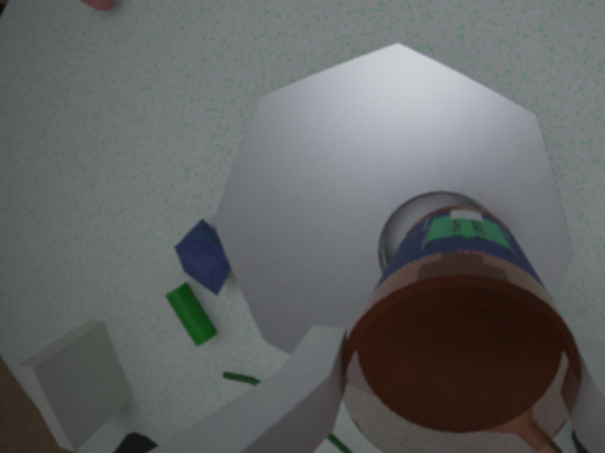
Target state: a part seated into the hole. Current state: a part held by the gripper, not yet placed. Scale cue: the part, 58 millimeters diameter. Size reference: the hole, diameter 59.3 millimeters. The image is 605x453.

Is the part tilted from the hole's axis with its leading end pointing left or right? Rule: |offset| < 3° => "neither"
neither
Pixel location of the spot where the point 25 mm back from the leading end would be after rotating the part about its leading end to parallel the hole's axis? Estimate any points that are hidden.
(460, 286)
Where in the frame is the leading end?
(459, 266)
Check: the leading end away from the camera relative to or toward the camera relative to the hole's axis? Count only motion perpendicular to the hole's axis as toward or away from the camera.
Away
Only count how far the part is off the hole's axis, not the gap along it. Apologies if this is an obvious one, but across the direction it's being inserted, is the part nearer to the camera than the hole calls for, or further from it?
further
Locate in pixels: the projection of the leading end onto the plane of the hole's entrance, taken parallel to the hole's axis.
(458, 258)
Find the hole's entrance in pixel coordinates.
(441, 254)
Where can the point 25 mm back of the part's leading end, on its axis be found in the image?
(459, 283)
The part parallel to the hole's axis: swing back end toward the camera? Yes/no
No
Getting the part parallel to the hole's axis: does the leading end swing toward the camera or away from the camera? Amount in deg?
3° toward
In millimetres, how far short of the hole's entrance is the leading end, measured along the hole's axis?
11.8 mm
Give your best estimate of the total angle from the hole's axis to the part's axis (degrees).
3
